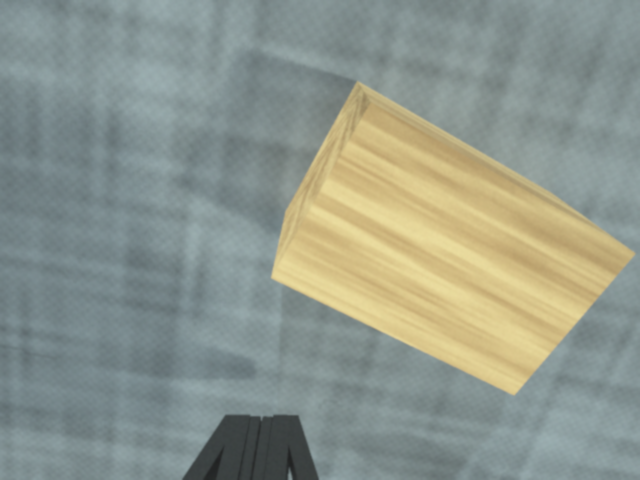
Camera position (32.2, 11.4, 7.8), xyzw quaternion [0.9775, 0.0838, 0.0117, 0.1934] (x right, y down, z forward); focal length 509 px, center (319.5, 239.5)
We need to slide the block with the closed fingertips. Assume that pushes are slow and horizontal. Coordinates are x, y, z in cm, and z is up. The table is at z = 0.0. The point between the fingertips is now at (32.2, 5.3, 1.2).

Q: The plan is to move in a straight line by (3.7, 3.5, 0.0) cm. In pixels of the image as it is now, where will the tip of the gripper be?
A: (546, 271)

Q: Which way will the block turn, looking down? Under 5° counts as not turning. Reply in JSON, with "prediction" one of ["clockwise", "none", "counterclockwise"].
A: {"prediction": "counterclockwise"}
